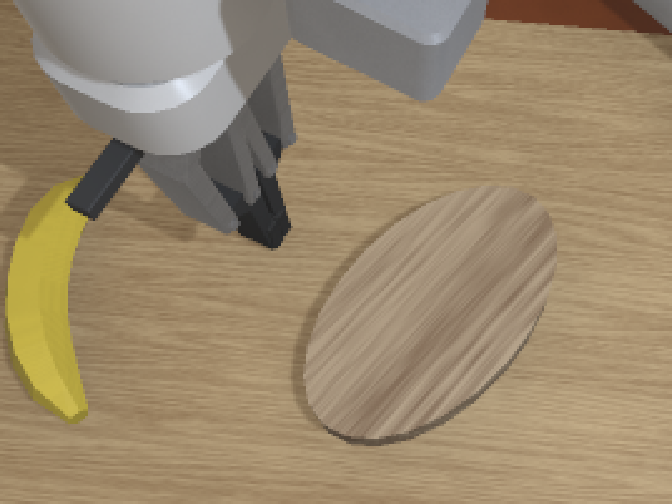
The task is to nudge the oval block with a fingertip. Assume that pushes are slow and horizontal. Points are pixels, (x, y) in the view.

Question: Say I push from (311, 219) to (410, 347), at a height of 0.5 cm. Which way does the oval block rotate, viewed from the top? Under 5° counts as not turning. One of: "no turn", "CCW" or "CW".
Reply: CCW
